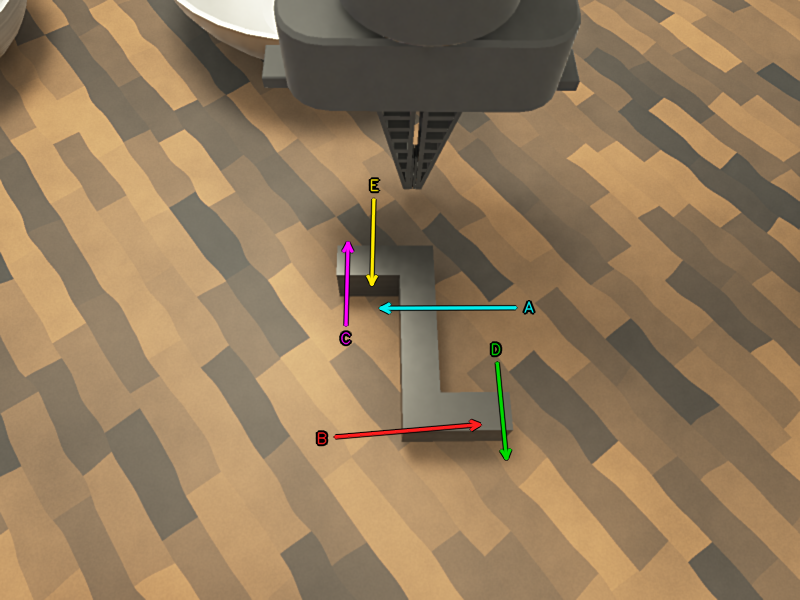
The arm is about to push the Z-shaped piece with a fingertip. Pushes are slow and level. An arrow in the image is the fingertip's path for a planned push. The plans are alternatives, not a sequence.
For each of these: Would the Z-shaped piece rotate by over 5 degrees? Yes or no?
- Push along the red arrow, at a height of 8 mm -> Yes
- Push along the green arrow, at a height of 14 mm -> Yes
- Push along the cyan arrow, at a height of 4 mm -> Yes
